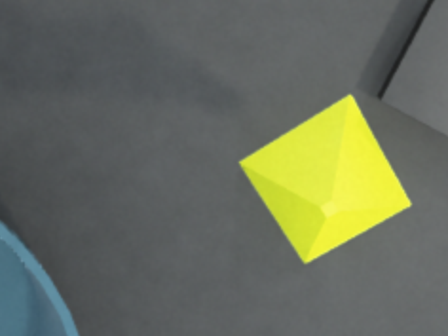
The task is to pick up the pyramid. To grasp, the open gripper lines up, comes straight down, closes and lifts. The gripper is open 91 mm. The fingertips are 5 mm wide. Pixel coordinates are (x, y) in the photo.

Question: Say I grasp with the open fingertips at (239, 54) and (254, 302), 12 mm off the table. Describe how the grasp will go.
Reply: The fingers miss it, and close on air.
